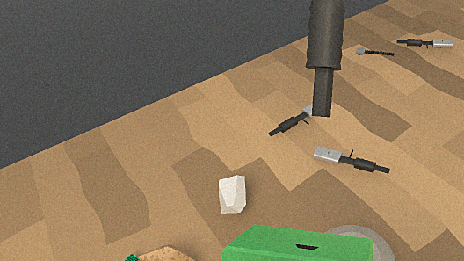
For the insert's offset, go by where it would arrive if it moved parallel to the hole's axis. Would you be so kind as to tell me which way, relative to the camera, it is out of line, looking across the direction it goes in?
Away from the camera

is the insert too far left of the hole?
no
